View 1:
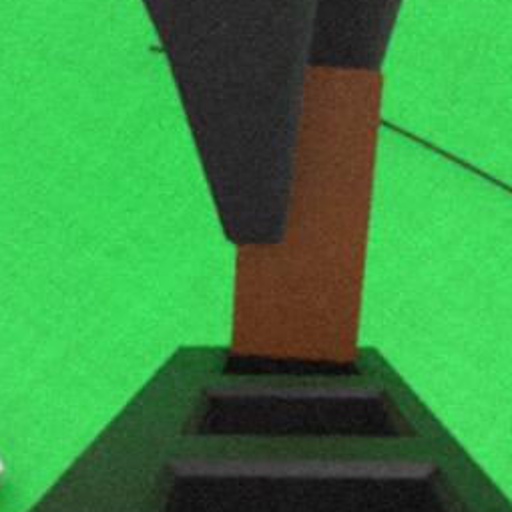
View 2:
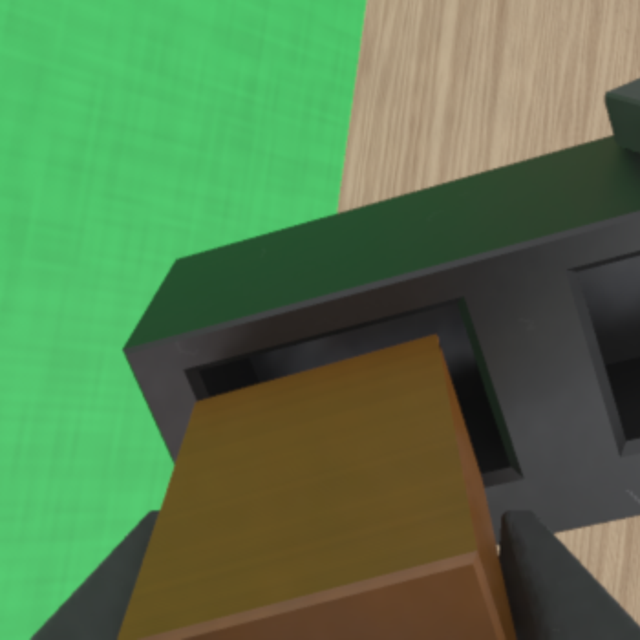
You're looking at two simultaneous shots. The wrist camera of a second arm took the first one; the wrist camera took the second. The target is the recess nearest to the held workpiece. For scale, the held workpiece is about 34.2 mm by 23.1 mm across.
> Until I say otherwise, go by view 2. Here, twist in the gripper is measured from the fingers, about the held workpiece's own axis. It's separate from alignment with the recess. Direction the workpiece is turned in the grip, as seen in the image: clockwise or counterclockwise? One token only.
counterclockwise
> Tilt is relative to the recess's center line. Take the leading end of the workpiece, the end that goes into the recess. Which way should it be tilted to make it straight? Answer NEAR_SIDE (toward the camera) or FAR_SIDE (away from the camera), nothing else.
NEAR_SIDE
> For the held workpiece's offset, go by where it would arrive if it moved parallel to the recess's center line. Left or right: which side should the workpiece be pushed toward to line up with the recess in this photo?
right
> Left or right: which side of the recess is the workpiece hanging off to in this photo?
left
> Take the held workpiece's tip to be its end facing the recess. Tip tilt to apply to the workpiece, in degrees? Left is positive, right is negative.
-4°
